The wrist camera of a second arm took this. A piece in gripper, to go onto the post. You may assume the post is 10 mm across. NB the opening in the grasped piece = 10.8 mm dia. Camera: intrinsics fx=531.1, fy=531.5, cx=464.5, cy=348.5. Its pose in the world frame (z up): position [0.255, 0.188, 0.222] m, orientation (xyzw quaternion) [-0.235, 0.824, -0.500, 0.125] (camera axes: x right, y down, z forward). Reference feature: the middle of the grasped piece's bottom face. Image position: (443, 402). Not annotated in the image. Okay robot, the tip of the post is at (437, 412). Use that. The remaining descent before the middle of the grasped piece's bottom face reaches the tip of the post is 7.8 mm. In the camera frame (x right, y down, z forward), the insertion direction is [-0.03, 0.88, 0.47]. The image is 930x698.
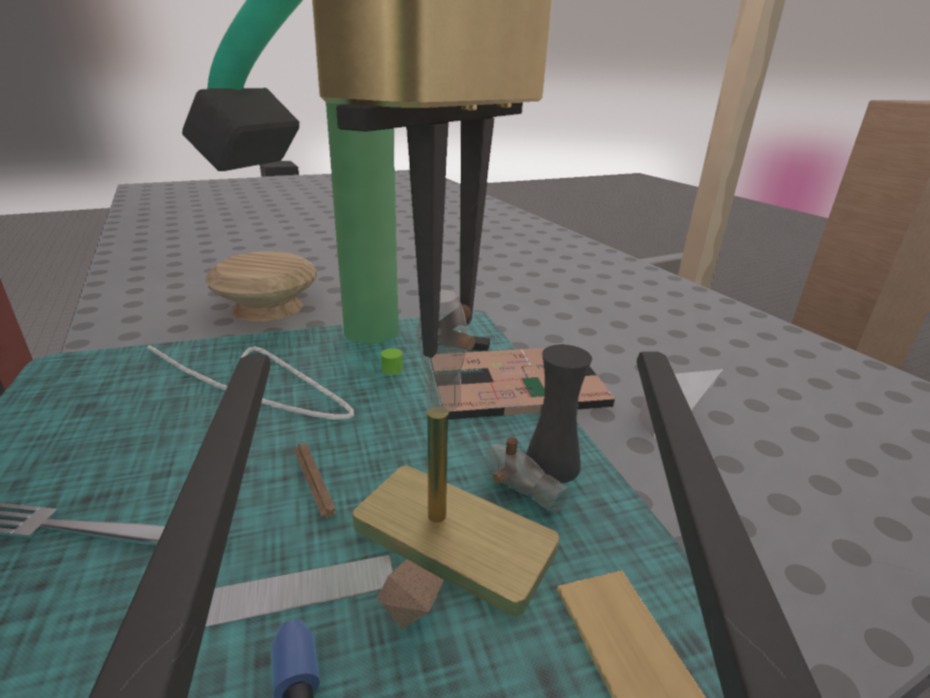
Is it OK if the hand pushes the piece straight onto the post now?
No. Tilt the piece's upper end 3 degrees away from the camera, pivoting on its lower end. Shift the piece 2.6 mm left and 3.0 mm away from the camera. Then slide it straight on.
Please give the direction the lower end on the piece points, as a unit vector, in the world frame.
[0.01, -0.05, -1.00]
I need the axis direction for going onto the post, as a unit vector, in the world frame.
[0.00, 0.00, -1.00]
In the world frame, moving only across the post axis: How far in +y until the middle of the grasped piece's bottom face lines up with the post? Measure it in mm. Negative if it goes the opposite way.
-1.1
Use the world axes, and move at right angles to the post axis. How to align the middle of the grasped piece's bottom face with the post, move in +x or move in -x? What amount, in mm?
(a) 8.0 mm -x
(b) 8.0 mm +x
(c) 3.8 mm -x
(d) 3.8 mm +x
d
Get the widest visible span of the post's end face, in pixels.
21 px
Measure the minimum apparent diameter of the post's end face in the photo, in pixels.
12 px
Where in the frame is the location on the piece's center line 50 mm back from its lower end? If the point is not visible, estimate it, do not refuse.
(441, 304)
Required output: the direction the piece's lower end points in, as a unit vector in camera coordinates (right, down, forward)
[-0.01, 0.86, 0.51]
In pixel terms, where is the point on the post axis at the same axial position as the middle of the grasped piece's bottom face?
(437, 398)
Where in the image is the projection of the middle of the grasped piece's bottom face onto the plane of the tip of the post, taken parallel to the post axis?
(443, 416)
